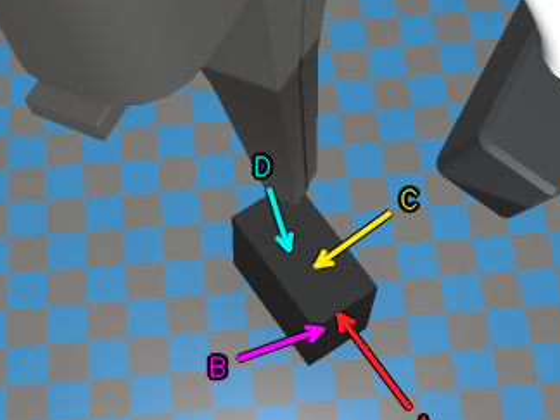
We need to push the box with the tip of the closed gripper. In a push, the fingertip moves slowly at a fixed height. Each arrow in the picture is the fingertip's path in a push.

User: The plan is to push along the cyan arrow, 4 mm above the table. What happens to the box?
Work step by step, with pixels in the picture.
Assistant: The push goes from (269, 189) to (288, 249).
In the picture, it goes mostly down.
The center of mass is at (301, 274). Projected to the push's height, it's at (299, 292).
The push's line passes through the center of mass.
Pushing down, through the center of mass, slides it with almost no turn.
Answer: It slides along with almost no turn.
